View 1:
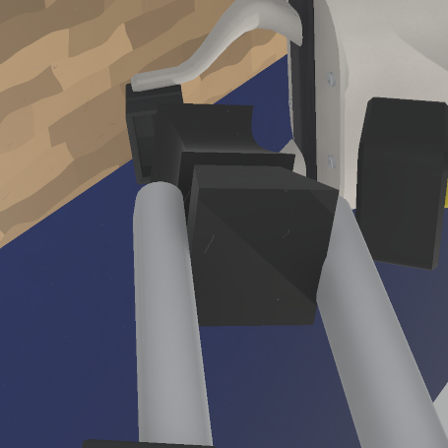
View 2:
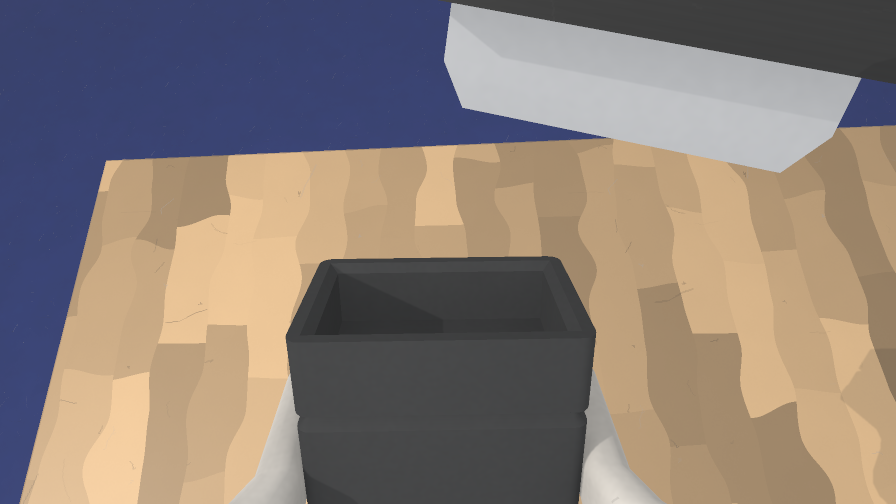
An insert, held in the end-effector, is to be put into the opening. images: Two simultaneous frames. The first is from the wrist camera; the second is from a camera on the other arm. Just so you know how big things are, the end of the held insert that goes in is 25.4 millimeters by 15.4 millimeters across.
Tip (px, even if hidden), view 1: (194, 142)
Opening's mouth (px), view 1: (159, 146)
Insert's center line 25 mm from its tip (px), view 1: (213, 178)
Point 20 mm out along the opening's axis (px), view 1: (162, 180)
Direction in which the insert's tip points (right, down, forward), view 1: [-0.11, -0.32, 0.94]
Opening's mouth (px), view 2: (441, 292)
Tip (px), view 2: (613, 114)
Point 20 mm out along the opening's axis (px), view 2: (438, 112)
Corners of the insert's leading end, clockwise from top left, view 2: (491, 70), (738, 119), (780, 173), (462, 107)
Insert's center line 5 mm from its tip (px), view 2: (632, 49)
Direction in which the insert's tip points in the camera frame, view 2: [-0.14, 0.85, 0.50]
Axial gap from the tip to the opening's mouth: 21.5 mm
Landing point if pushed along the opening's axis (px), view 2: (590, 346)
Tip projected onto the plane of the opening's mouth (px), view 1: (188, 108)
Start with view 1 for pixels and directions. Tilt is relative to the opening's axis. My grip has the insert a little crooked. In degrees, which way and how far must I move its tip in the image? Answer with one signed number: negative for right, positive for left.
-8°
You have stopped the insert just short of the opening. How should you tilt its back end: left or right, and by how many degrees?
Left, 8°
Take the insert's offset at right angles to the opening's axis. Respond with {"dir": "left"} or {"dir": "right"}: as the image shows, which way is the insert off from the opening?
{"dir": "right"}
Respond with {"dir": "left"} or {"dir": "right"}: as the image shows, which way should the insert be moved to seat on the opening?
{"dir": "left"}
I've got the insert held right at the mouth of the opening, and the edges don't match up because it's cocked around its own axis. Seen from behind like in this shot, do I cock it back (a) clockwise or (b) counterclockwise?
b
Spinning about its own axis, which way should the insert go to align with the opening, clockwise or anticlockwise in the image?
It should go anticlockwise.
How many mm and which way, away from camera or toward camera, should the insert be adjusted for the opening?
14.1 mm away from the camera.
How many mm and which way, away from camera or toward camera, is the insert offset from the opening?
14.1 mm toward the camera.
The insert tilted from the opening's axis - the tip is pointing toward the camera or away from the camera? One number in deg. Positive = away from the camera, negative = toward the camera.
8
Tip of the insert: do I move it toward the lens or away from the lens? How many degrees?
Toward the lens, 8°
